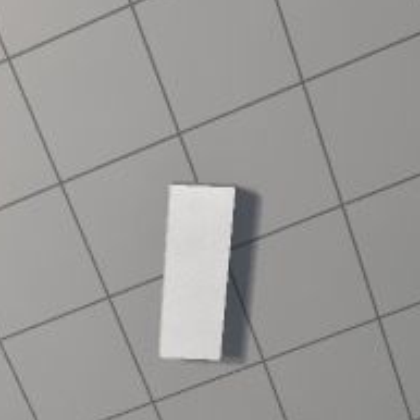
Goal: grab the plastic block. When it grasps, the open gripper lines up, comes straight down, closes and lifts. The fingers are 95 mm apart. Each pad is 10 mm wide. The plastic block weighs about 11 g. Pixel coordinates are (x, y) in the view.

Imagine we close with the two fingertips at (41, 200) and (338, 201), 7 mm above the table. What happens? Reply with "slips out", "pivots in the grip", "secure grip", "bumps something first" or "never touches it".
secure grip
